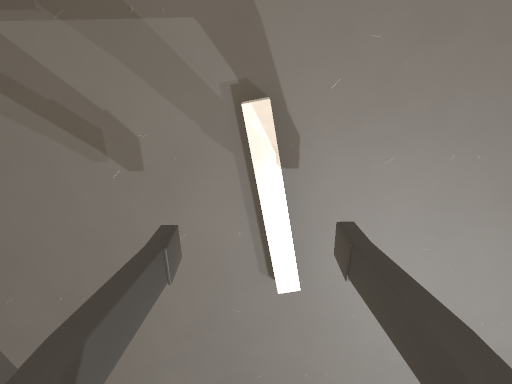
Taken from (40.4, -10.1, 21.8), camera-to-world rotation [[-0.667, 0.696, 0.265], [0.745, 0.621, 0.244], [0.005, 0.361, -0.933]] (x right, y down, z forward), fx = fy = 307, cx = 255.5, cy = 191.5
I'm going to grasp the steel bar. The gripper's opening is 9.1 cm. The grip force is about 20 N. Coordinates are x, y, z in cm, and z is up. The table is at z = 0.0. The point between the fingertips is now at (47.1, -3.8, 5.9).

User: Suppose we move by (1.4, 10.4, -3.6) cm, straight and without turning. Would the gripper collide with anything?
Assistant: No

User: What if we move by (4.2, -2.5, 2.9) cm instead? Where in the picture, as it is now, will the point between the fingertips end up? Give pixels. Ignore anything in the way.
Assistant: (167, 294)

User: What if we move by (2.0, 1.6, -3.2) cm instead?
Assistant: (255, 249)

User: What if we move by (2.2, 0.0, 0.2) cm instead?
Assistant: (232, 265)
